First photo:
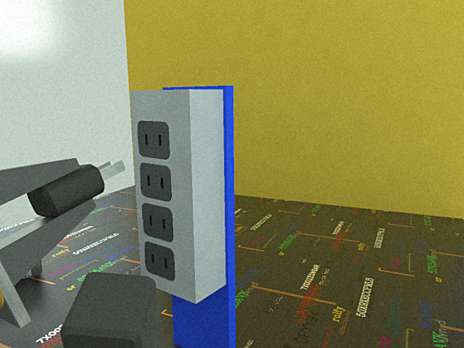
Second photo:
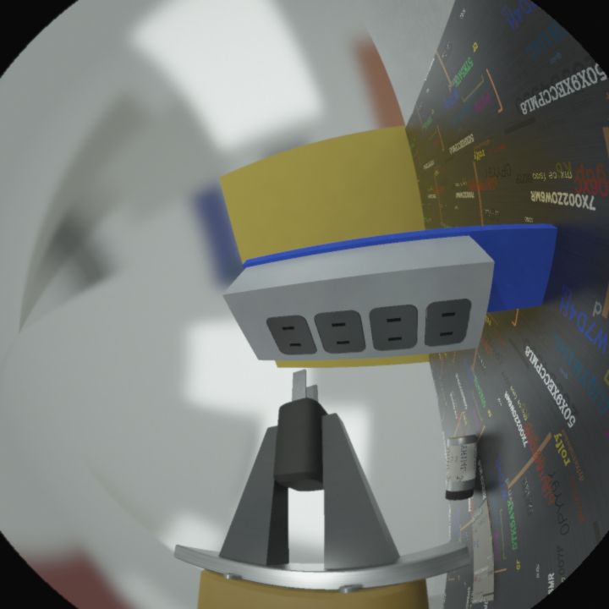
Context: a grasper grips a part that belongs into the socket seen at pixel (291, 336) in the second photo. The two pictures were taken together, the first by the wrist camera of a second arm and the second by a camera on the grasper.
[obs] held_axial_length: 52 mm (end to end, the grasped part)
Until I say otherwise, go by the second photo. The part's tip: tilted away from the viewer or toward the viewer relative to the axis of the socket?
Away

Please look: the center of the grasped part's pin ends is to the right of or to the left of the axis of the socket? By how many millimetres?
13 mm right

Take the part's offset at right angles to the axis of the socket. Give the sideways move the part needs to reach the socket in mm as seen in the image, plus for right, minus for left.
-13 mm

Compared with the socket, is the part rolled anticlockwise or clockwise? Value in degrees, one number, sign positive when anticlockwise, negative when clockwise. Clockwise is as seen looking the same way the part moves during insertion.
+9

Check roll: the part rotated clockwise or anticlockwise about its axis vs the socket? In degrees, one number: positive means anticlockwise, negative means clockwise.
+9

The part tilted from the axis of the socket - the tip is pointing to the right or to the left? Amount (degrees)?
12° left

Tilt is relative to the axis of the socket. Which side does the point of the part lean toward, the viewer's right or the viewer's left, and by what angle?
The viewer's left, 12°
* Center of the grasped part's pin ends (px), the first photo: [117, 165]
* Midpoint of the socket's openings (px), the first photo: [153, 139]
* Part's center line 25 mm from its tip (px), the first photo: [82, 182]
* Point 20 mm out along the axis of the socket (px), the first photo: [128, 143]
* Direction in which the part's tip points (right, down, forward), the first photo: [0.57, -0.40, 0.72]
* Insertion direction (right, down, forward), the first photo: [0.59, -0.16, 0.79]
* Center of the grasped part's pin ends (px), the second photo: [305, 378]
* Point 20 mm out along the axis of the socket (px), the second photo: [281, 363]
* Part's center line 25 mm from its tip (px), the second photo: [305, 424]
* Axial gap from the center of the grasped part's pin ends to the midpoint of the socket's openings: 26 mm
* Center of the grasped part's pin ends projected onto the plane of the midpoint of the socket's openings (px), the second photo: [316, 341]
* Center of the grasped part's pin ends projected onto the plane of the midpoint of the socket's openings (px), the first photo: [149, 159]

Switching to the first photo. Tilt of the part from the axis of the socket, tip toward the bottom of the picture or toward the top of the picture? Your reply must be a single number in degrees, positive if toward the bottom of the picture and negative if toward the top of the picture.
-14
